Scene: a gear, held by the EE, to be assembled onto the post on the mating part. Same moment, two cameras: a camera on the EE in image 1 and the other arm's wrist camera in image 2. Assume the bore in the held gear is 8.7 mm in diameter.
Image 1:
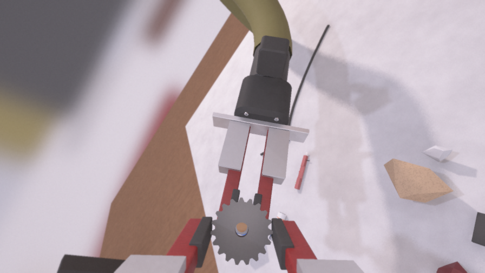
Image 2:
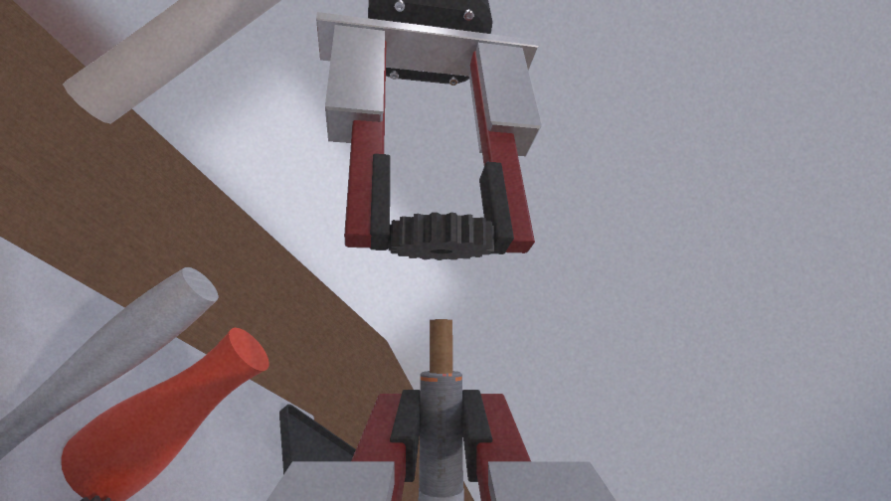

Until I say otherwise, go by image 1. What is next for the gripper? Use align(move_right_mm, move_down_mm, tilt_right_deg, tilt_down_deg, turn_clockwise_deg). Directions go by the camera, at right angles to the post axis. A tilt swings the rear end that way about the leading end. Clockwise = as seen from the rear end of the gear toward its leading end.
align(0.0, 0.1, 0, 0, 0)
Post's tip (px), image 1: [241, 226]
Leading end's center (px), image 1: [241, 228]
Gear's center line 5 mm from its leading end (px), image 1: [241, 229]
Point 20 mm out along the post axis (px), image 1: [241, 228]
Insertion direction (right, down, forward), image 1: [0.01, 0.33, 0.94]
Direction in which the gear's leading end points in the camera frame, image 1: [0.01, 0.33, 0.94]
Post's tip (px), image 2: [441, 319]
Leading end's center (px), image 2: [441, 251]
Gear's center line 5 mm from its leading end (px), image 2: [441, 238]
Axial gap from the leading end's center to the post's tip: 26 mm
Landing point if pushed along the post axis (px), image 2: [441, 319]
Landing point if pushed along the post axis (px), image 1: [241, 226]

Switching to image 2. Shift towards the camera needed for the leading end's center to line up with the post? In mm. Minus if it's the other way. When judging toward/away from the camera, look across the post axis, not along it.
0
